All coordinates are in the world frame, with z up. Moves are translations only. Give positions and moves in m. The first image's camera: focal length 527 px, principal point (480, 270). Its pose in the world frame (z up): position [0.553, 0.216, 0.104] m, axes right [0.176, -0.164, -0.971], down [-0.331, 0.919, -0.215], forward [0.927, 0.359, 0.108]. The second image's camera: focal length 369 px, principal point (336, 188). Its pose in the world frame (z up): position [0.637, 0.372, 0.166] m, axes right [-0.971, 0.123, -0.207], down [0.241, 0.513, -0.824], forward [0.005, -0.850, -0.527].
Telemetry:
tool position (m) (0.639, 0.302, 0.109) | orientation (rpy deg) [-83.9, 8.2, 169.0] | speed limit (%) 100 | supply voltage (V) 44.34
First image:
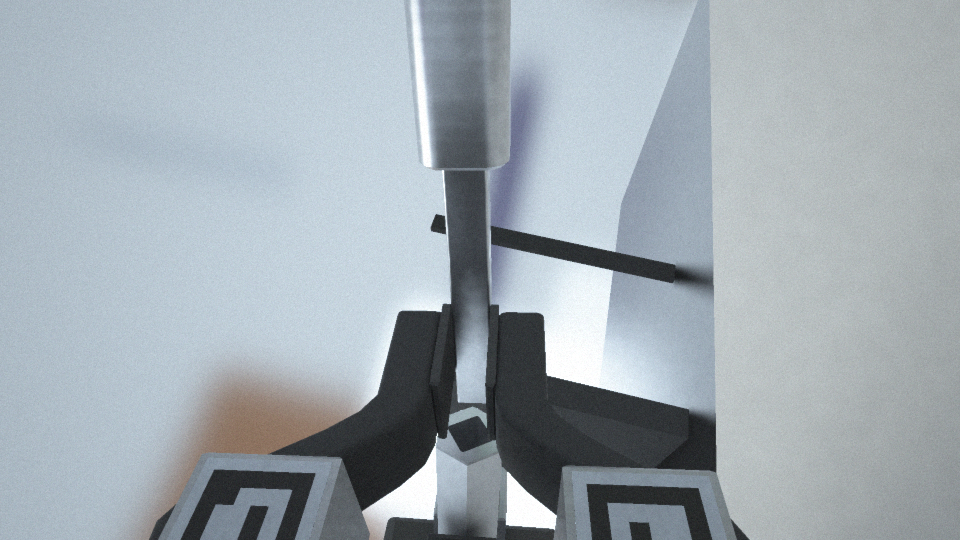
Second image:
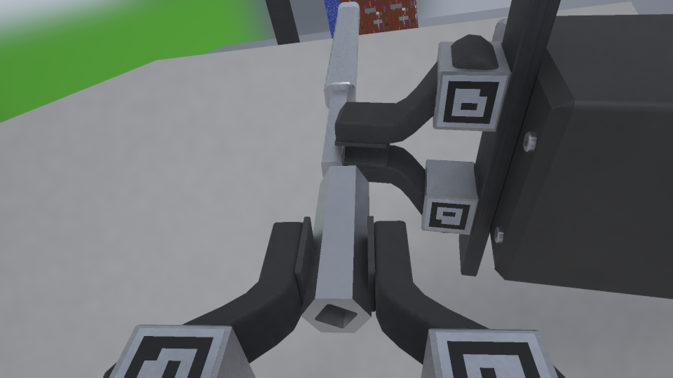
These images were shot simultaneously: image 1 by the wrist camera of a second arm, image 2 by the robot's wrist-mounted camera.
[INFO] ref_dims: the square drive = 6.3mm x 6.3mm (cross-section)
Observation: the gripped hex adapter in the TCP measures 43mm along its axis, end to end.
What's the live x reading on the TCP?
0.639 m
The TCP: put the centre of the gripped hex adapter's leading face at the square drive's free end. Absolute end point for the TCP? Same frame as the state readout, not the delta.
(0.642, 0.294, 0.110)
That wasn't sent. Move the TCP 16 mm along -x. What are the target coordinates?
(0.623, 0.302, 0.109)
